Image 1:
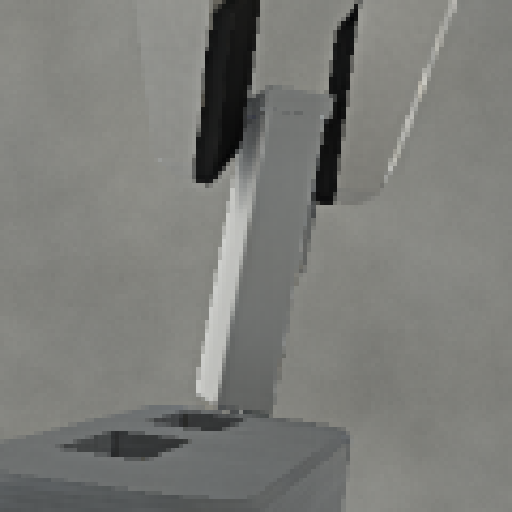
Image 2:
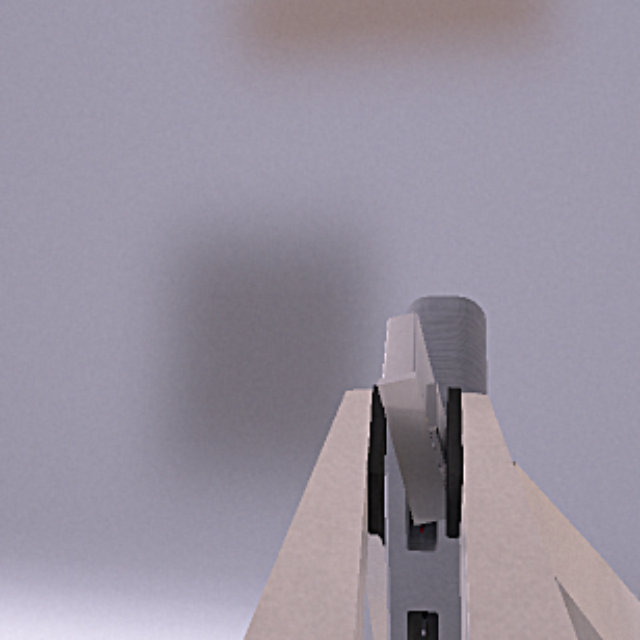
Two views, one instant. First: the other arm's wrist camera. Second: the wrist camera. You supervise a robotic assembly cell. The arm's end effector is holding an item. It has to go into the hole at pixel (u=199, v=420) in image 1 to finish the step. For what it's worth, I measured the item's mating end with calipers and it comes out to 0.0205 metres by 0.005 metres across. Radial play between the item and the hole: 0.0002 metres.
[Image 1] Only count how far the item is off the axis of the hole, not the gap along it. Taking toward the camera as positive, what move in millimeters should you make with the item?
23.1 mm
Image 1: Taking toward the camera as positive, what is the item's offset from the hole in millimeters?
-23.1 mm
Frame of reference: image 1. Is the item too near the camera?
No
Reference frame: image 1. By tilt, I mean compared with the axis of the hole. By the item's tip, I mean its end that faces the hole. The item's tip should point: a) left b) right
b
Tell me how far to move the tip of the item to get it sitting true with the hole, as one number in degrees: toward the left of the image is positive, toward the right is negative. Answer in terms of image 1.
-3.1°
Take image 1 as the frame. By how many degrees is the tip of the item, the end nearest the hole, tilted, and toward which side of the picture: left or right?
3.1° to the left
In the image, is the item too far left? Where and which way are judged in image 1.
No
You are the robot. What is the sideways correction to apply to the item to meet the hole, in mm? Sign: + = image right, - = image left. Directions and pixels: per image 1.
-2.5 mm
